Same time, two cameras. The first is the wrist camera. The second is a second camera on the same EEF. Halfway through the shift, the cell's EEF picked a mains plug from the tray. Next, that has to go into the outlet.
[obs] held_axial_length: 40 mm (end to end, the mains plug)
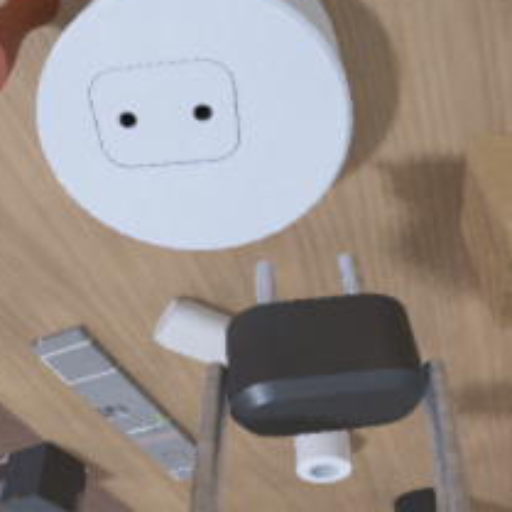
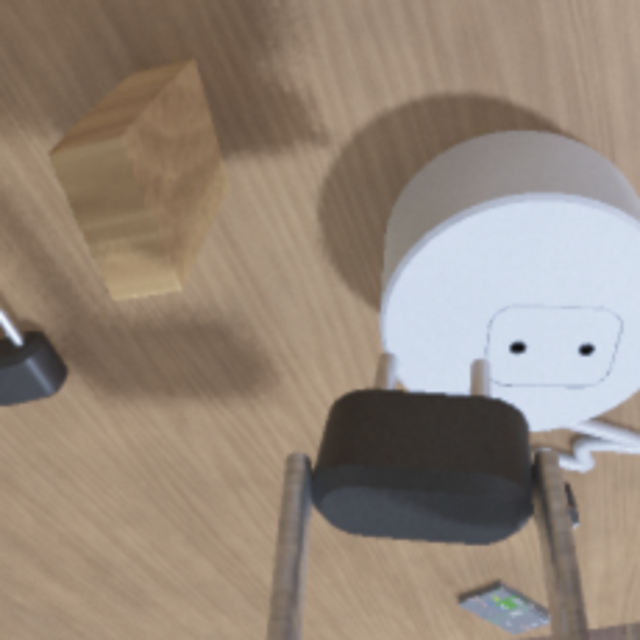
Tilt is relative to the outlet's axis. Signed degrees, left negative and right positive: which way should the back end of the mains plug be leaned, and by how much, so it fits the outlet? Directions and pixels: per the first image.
-5°
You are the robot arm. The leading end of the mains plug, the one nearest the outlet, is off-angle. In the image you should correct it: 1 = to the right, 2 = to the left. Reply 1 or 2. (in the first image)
1
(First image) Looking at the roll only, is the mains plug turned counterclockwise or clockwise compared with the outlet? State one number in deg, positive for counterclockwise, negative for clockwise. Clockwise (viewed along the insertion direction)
0
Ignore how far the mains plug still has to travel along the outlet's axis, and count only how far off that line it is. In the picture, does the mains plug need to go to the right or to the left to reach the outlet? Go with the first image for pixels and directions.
It needs to go to the left.
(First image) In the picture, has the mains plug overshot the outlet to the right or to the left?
It has overshot to the right.
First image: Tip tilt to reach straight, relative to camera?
2° away from the camera.
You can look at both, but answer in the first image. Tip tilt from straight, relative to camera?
2° toward the camera.
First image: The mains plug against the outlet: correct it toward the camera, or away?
toward the camera
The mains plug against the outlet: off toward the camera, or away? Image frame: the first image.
away
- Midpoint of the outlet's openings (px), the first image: (164, 116)
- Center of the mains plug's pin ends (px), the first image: (305, 261)
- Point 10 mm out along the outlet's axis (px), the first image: (158, 135)
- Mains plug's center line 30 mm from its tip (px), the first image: (324, 371)
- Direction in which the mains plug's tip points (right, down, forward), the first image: [-0.11, -0.80, 0.58]
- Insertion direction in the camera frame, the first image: [-0.03, -0.78, 0.62]
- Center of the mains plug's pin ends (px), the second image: (435, 361)
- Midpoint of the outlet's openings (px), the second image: (552, 348)
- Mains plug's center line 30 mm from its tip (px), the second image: (423, 472)
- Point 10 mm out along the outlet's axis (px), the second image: (558, 374)
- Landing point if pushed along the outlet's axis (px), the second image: (432, 275)
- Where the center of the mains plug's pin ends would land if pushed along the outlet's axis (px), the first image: (300, 184)
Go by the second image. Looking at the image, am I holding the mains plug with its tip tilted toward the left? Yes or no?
No
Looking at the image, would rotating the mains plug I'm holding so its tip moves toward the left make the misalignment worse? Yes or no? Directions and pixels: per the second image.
No
